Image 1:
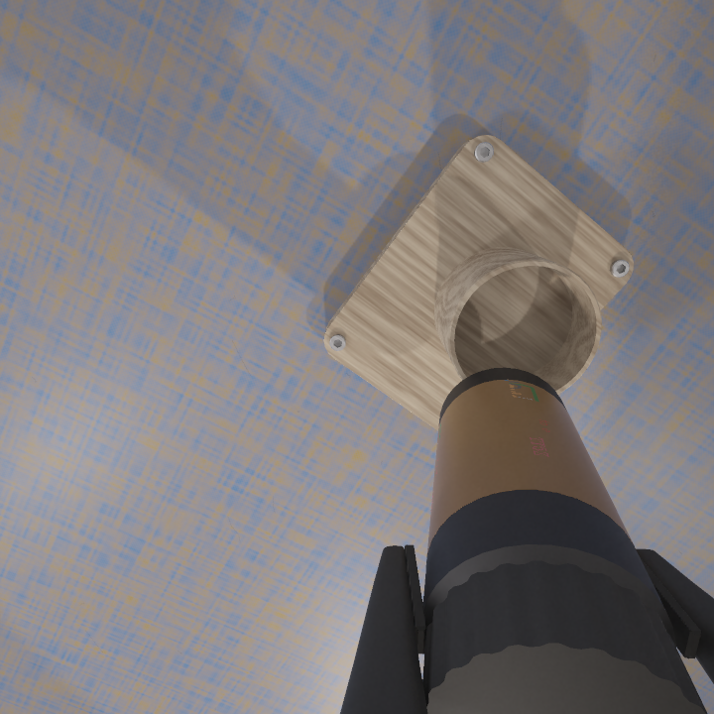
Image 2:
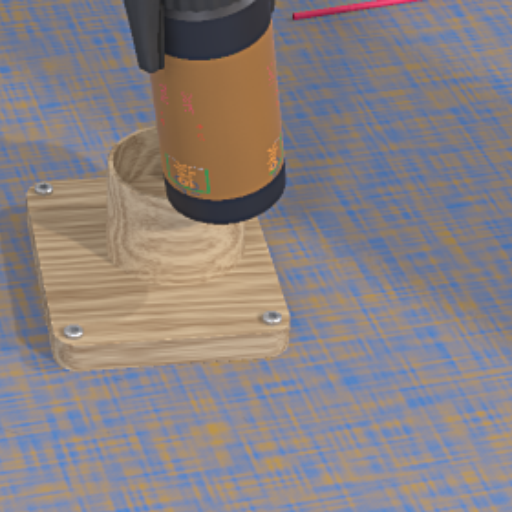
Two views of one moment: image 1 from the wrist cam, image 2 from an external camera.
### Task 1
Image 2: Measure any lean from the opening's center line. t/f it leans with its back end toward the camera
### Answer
true
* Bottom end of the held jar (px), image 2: [226, 189]
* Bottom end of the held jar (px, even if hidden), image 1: [501, 422]
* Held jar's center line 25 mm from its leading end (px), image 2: [218, 118]
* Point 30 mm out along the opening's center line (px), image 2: [182, 69]
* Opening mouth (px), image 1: [525, 336]
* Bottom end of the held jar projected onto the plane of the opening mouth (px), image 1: [497, 415]

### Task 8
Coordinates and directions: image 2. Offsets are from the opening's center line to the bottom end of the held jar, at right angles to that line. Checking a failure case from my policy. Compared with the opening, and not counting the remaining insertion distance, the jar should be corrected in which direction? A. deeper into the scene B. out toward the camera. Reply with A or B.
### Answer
A

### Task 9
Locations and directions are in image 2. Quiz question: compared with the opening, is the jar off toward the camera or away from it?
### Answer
Toward it
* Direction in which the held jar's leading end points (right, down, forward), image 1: [0.20, -0.31, 0.93]
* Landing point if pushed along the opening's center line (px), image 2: [225, 201]
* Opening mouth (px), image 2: [178, 161]

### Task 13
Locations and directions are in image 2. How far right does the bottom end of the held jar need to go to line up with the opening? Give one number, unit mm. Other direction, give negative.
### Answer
-13.7
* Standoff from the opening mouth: 4.1 mm

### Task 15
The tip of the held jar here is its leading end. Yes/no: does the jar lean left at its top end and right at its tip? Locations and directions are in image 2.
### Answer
yes
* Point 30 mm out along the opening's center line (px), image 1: [570, 378]
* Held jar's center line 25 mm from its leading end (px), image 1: [510, 471]
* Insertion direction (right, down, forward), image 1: [0.01, -0.33, 0.94]

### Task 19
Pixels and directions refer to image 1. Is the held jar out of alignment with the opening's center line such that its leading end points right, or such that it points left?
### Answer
Right

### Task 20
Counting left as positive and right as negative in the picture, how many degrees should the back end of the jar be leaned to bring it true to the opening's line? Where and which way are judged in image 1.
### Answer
-11°
